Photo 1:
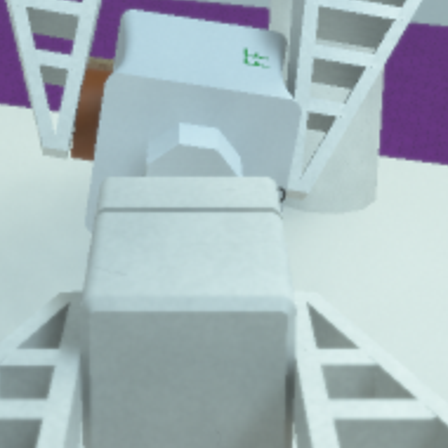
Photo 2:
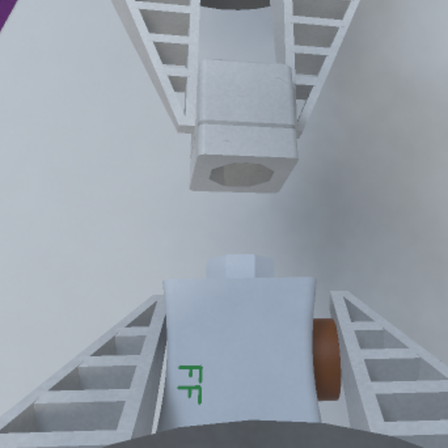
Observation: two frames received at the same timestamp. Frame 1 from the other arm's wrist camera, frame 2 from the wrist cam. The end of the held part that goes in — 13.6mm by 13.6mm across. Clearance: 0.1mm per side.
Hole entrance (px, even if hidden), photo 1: [188, 255]
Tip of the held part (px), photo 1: [190, 188]
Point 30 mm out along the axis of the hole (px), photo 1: [188, 139]
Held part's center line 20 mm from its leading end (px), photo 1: [192, 124]
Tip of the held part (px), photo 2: [240, 261]
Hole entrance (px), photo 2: [241, 175]
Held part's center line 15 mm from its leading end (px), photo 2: [240, 341]
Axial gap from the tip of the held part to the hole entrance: 18 mm
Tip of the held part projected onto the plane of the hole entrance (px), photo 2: [238, 177]
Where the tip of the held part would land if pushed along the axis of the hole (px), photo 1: [191, 266]
